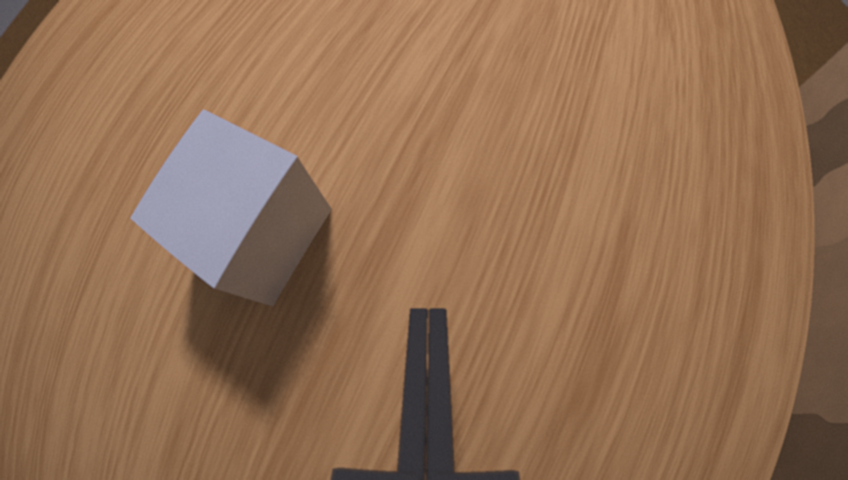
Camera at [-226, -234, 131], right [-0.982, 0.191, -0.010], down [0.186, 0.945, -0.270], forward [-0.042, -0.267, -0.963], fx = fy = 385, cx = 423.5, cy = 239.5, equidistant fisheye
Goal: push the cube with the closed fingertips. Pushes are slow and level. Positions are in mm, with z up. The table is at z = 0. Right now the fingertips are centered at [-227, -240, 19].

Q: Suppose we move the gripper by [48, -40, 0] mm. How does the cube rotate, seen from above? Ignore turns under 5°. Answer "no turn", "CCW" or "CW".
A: no turn
